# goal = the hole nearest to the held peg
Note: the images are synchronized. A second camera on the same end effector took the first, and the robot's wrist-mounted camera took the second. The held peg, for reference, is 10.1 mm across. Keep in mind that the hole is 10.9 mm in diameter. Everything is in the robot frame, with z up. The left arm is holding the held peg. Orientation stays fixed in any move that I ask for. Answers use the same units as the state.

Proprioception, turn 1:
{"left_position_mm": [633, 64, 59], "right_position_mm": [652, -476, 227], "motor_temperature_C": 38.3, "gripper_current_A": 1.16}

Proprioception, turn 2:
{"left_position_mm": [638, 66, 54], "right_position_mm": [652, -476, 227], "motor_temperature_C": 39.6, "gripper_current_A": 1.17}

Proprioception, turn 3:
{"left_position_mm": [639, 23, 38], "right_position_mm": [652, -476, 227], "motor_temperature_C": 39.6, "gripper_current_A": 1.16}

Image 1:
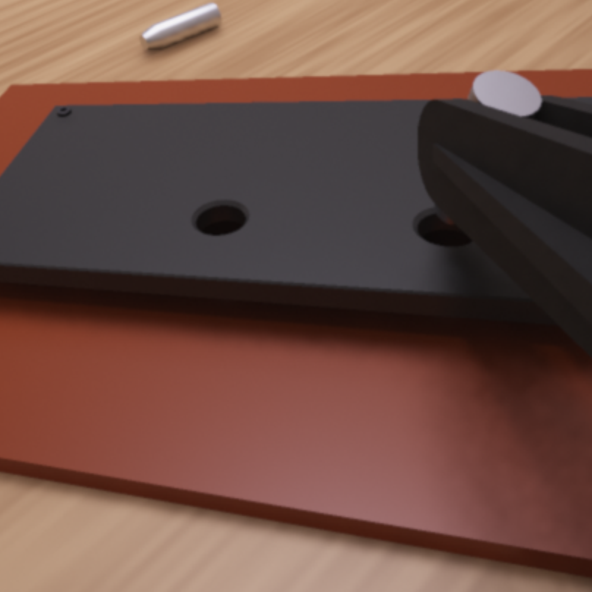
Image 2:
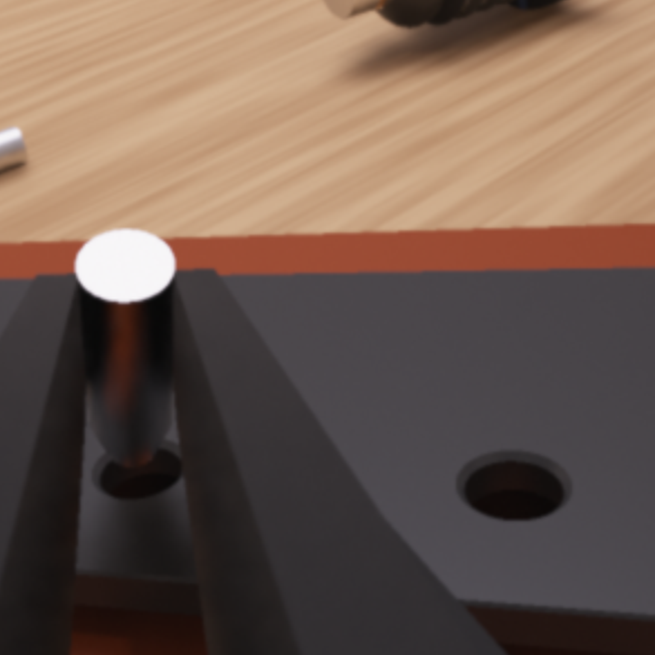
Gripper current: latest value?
1.16 A

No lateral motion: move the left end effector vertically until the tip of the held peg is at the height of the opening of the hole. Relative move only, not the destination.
[0, 0, -6]

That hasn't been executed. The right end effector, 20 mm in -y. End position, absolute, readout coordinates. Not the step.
[652, -496, 227]
